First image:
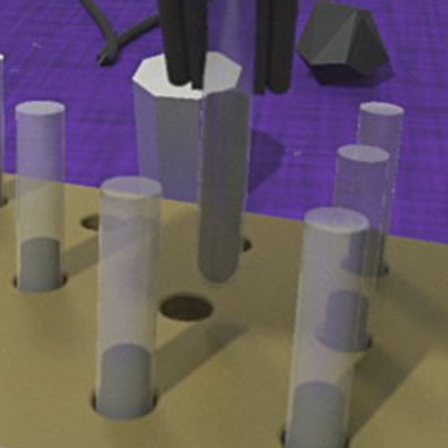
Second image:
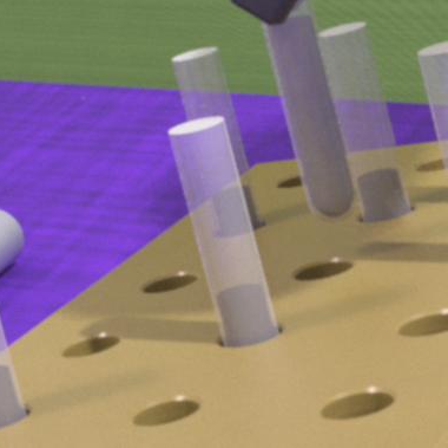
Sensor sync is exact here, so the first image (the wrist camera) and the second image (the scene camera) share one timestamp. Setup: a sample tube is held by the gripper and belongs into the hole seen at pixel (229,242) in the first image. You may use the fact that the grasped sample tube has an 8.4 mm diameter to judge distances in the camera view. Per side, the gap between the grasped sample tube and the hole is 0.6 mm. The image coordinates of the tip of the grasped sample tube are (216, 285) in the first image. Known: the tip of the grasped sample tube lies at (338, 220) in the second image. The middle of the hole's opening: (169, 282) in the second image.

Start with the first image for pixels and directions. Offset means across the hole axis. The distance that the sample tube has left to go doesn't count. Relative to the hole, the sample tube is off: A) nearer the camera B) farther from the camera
A
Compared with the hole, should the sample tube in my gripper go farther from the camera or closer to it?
It should go farther from the camera.
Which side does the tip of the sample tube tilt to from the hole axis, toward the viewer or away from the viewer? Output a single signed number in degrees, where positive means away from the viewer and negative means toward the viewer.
0
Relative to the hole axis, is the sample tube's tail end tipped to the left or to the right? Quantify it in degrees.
0 degrees
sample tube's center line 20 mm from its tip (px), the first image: (222, 177)
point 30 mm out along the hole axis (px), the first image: (238, 106)
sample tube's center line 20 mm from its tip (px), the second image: (309, 104)
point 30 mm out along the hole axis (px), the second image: (125, 116)
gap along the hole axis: 6.2 mm
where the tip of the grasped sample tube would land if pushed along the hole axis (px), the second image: (347, 255)
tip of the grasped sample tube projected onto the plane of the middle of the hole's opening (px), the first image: (214, 317)
